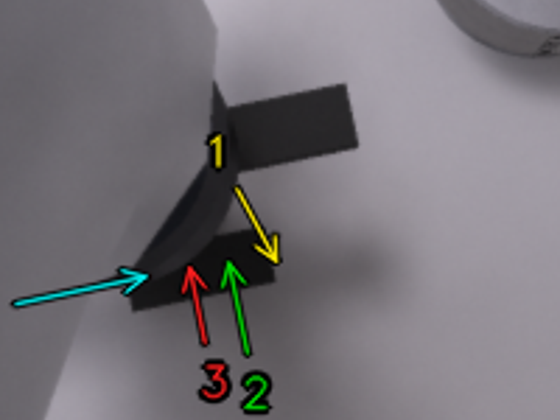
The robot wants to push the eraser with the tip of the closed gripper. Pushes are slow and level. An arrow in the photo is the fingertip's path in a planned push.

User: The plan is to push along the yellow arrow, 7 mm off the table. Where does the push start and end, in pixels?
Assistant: From (236, 188) to (276, 260)

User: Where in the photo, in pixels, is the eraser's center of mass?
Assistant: (200, 269)

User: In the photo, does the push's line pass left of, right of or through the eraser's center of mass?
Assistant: Right of it

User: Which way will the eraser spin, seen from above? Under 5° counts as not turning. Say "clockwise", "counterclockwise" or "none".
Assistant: clockwise
